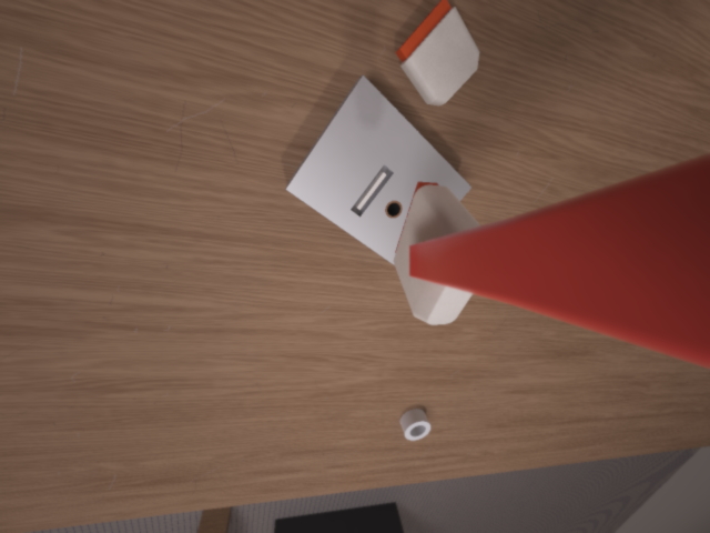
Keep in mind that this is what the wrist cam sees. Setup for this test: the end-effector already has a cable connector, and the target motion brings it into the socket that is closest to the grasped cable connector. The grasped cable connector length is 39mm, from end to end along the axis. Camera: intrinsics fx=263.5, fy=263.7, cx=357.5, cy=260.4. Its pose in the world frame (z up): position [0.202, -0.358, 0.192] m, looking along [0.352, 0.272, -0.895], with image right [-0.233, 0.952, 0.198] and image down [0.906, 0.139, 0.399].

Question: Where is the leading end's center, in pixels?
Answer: (413, 220)
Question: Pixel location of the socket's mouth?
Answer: (371, 191)
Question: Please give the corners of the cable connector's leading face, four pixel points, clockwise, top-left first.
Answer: (417, 181), (437, 182), (410, 252), (394, 252)
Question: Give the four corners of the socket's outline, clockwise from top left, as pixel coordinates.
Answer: (384, 164), (394, 173), (360, 217), (350, 209)
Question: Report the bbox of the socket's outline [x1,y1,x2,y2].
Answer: [350, 164, 394, 217]
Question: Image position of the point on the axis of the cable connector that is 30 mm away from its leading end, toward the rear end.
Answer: (443, 274)
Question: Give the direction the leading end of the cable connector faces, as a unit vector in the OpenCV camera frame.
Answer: [-0.16, -0.67, 0.72]
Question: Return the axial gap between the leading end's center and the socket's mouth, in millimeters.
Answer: 65 mm
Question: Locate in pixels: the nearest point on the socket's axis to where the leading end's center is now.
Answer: (411, 218)
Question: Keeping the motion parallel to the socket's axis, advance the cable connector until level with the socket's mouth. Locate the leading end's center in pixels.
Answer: (373, 193)
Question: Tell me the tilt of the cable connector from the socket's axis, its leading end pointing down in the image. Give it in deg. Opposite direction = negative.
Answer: -19
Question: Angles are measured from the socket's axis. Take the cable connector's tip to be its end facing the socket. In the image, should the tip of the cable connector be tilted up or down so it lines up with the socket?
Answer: down
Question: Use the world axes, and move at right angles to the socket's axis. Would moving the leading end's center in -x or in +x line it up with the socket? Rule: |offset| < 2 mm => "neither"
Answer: neither
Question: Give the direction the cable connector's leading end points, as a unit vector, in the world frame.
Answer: [-0.32, -0.05, -0.95]
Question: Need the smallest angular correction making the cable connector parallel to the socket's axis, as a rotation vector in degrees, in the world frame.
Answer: [3, -19, 0]
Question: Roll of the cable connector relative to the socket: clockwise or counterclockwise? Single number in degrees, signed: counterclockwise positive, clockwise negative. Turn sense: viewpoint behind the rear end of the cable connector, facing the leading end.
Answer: 33
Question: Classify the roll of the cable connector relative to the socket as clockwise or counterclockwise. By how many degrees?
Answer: counterclockwise, 33°
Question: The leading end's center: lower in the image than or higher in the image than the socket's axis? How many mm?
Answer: lower, 1 mm
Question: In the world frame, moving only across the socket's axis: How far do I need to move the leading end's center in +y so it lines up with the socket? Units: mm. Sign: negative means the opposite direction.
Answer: -1
